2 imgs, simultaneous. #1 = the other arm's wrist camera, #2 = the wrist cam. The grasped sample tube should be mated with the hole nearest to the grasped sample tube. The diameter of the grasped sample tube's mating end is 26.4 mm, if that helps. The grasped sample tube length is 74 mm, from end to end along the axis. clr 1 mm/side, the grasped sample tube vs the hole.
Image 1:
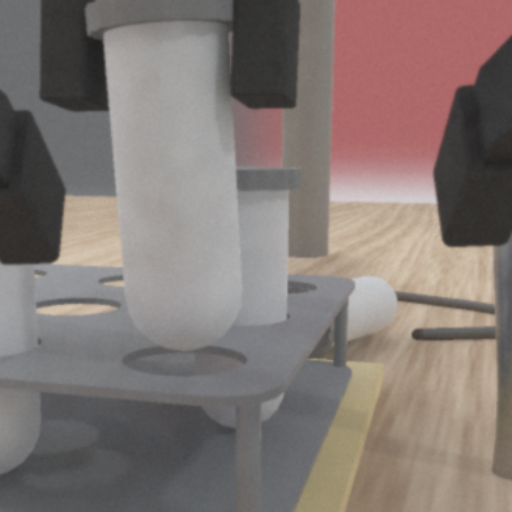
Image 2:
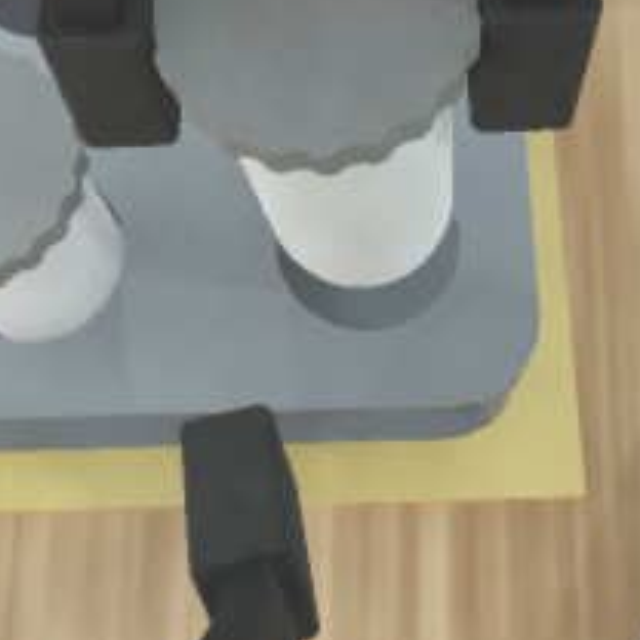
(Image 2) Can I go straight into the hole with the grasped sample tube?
No. Swing the grasped sample tube's back end 3° right, pivoting on its tip. Move the grasped sample tube 2.5 mm towards the camera. Then slide it straight in.
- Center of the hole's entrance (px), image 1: (184, 359)
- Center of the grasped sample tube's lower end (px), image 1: (187, 347)
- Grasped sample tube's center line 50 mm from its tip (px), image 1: (172, 123)
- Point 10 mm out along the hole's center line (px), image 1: (184, 315)
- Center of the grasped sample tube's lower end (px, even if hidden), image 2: (365, 221)
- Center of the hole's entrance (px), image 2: (367, 241)
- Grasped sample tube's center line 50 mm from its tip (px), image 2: (335, 95)
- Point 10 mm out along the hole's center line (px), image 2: (366, 220)
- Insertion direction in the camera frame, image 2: [0.09, 0.31, 0.95]
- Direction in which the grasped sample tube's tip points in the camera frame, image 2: [0.15, 0.29, 0.95]
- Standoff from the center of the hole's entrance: 2.0 mm
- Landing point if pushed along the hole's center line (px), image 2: (365, 225)
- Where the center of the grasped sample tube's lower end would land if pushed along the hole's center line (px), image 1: (187, 356)
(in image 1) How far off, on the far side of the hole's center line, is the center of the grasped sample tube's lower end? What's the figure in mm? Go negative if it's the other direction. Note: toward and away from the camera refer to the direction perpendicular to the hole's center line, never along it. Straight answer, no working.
2.4
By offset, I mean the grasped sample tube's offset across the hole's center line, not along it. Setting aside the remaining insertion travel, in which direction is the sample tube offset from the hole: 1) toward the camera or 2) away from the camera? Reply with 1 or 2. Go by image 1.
2
